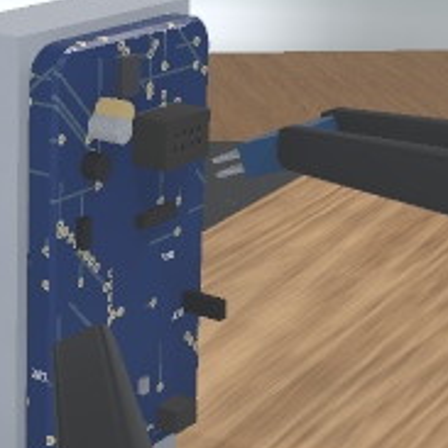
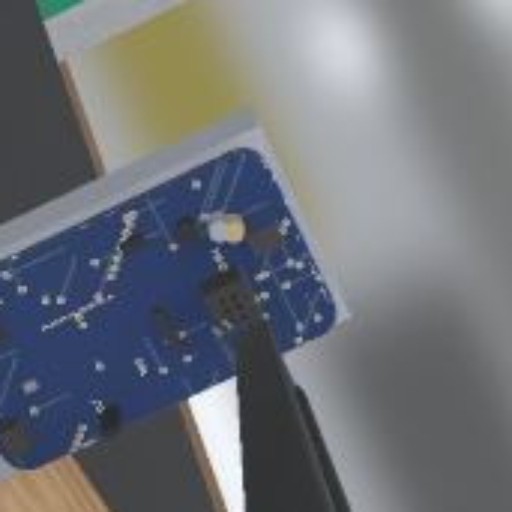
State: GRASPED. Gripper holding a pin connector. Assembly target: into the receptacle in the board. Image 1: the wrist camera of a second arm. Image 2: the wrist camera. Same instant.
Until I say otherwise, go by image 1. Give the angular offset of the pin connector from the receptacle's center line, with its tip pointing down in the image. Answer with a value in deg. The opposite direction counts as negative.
+23
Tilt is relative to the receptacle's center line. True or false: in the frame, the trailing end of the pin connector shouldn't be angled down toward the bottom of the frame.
False
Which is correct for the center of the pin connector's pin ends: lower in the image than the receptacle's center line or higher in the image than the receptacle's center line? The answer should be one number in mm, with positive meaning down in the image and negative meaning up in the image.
+2.7
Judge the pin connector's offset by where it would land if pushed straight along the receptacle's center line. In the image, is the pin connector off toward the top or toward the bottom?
Bottom
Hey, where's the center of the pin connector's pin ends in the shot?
(226, 163)
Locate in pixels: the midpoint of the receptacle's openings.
(188, 139)
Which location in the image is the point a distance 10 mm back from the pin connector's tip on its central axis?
(274, 151)
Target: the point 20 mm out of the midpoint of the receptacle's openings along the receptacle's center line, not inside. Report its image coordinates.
(286, 160)
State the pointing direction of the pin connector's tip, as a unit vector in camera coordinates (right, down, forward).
[-0.76, 0.26, 0.59]
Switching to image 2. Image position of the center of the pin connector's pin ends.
(226, 340)
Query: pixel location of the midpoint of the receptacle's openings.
(235, 315)
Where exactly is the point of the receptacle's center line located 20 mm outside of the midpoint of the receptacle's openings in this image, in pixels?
(245, 363)
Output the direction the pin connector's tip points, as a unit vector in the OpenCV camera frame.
[-0.45, -0.15, 0.88]
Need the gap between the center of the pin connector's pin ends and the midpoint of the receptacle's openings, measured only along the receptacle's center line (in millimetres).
8.1
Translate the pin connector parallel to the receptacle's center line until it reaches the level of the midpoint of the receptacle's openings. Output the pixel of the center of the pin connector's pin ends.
(223, 321)
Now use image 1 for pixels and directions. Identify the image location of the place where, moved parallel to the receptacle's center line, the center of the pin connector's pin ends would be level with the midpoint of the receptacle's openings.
(187, 154)
